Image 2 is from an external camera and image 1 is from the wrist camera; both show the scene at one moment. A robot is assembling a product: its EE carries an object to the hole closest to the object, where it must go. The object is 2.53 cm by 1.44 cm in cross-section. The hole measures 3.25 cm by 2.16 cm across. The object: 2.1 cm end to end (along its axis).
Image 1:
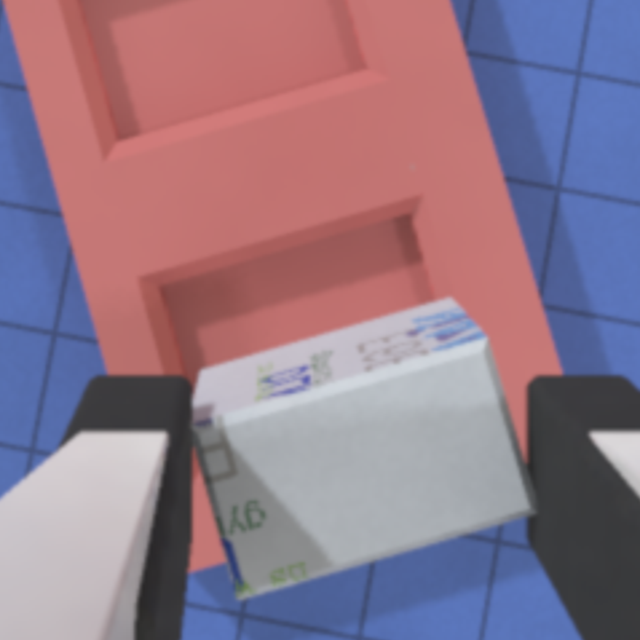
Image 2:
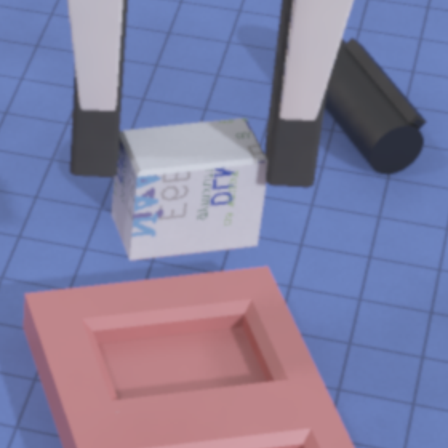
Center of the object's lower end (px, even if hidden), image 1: (346, 404)
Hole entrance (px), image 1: (309, 337)
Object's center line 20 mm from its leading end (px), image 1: (362, 466)
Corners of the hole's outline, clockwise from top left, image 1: (156, 288), (412, 214), (463, 387), (205, 462)
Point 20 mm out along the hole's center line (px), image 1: (316, 375)
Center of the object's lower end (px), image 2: (183, 232)
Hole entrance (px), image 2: (183, 348)
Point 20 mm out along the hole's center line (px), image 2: (192, 272)
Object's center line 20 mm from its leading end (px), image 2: (192, 149)
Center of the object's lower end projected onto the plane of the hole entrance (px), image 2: (170, 345)
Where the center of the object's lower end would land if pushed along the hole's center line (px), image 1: (331, 344)
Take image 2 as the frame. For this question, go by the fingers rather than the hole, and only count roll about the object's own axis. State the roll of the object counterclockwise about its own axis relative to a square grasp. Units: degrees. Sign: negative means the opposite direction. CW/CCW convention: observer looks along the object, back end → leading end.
16
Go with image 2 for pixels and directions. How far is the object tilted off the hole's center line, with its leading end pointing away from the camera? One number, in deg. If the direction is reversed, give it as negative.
0
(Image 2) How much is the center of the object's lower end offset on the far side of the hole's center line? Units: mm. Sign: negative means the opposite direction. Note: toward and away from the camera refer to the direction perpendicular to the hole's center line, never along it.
1
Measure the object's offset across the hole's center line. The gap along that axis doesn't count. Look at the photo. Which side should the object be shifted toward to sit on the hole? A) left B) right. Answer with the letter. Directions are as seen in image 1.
A
